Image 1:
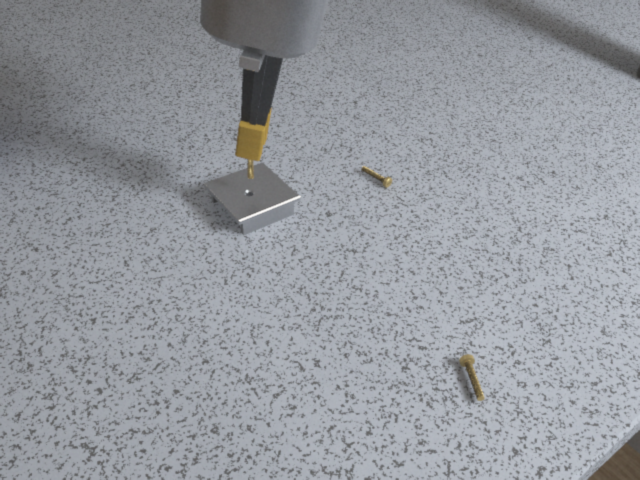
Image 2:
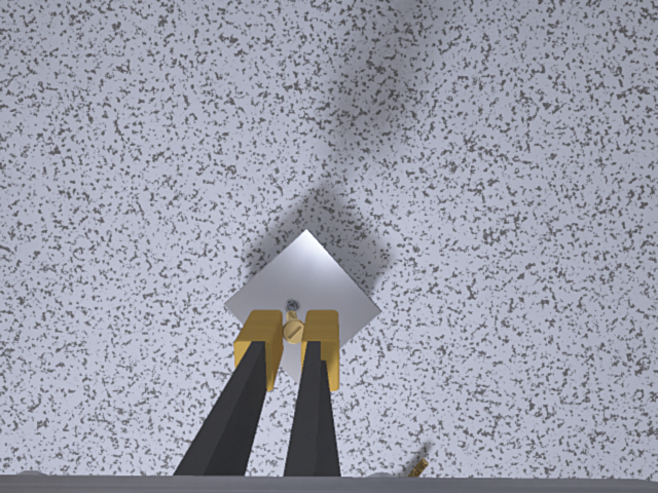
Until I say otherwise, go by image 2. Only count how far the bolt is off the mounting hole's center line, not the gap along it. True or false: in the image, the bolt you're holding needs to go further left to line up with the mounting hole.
True
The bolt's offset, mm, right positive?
0.8 mm
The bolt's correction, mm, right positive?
-0.8 mm
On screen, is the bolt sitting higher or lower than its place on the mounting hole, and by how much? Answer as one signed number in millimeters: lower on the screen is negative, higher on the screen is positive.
-1.1 mm
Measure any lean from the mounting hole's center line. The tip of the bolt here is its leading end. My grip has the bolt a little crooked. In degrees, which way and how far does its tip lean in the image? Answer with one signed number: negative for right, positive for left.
8°
